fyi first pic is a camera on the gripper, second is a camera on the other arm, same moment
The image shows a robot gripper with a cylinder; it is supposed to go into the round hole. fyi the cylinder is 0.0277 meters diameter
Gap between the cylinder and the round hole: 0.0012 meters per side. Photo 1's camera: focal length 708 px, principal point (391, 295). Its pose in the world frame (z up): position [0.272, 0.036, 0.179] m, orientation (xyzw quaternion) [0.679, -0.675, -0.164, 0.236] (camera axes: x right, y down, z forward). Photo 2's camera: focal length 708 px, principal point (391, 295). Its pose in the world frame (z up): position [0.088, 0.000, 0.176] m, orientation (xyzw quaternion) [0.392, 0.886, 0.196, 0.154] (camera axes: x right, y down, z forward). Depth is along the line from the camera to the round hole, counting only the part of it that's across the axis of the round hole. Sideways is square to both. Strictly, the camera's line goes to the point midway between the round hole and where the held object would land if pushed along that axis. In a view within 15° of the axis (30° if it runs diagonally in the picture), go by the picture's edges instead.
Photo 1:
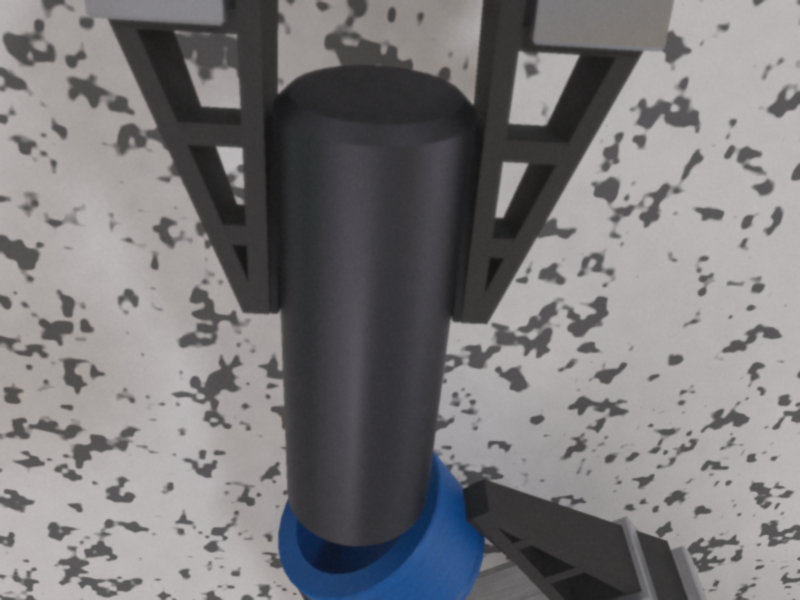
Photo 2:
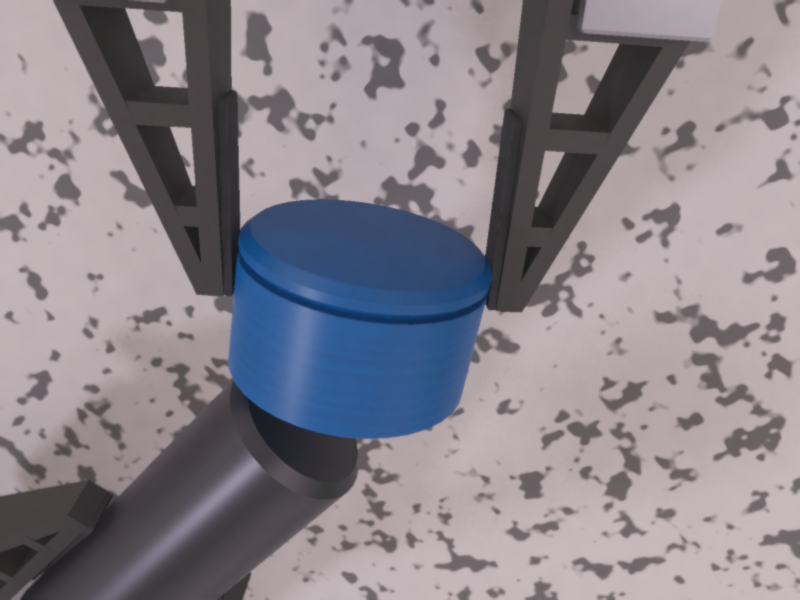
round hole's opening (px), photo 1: (355, 505)
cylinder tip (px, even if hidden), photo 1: (357, 492)
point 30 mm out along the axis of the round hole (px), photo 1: (275, 427)
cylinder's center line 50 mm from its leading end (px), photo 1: (367, 284)
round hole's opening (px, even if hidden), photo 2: (347, 368)
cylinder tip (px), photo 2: (305, 421)
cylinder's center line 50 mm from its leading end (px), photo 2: (149, 563)
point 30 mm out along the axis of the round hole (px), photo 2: (324, 502)
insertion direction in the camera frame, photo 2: [0.17, -0.89, -0.41]
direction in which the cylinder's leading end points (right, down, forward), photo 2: [0.67, -0.64, -0.39]
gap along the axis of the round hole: 9.1 mm
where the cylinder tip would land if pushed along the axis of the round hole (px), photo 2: (311, 376)
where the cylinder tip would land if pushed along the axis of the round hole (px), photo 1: (379, 514)

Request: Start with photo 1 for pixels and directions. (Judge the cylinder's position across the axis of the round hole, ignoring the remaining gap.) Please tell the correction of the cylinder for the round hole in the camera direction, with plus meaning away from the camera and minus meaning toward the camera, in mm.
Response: +6.9 mm

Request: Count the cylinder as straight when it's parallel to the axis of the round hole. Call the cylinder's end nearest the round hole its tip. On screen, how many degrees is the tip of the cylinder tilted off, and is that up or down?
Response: 28°, down

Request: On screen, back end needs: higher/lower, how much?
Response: Lower, 28°

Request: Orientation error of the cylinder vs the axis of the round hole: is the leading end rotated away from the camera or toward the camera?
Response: away

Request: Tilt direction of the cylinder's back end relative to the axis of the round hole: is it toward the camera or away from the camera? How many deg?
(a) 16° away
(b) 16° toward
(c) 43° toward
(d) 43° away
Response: b

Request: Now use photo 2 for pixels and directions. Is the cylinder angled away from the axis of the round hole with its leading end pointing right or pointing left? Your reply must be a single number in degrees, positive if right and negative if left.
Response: 32

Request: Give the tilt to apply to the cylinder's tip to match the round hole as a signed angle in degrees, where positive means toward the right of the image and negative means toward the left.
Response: -32°
